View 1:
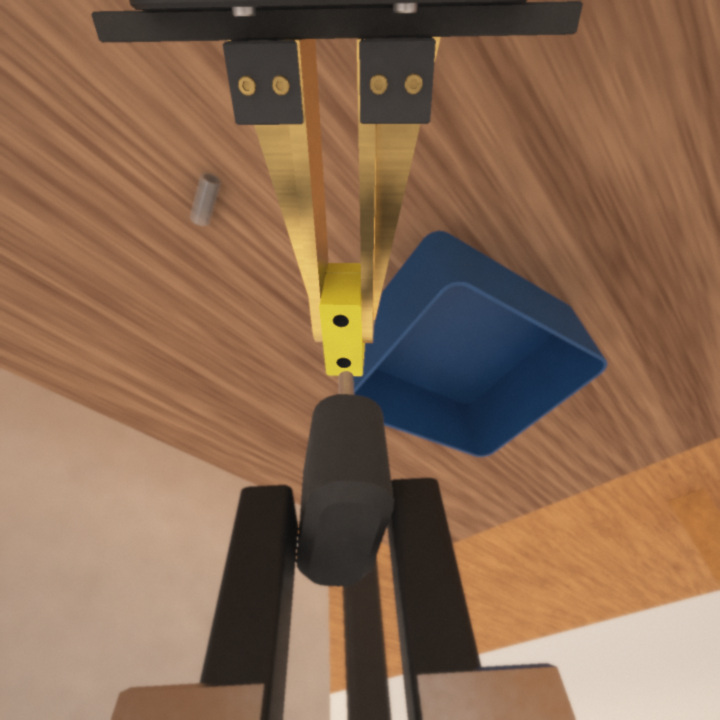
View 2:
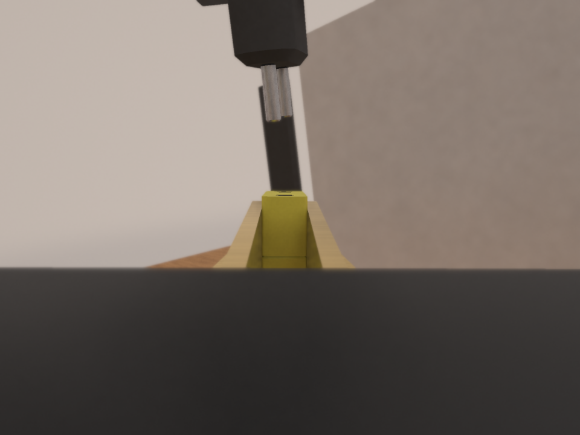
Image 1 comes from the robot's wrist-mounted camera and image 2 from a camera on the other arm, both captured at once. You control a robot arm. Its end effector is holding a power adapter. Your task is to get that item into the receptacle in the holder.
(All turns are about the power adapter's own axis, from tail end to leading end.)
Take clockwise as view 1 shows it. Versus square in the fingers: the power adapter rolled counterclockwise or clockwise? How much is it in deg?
12 deg clockwise
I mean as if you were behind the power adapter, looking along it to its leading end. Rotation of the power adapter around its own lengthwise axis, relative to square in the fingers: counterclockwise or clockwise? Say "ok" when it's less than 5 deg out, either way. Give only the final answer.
clockwise
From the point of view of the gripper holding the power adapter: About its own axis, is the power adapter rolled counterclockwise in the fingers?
no
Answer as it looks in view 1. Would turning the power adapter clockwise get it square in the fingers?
no
